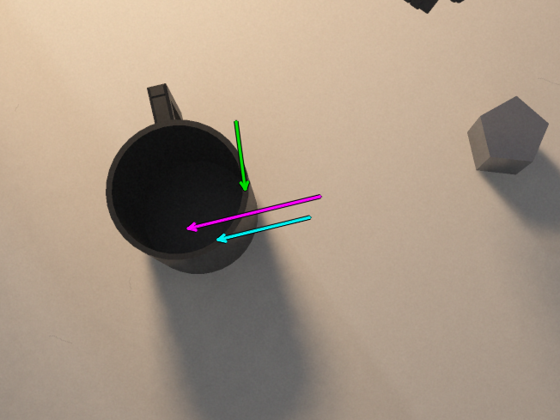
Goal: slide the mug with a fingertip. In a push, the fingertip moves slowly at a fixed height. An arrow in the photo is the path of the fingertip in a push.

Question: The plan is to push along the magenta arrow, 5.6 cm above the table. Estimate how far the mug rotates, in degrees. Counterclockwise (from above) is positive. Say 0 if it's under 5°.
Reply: -36
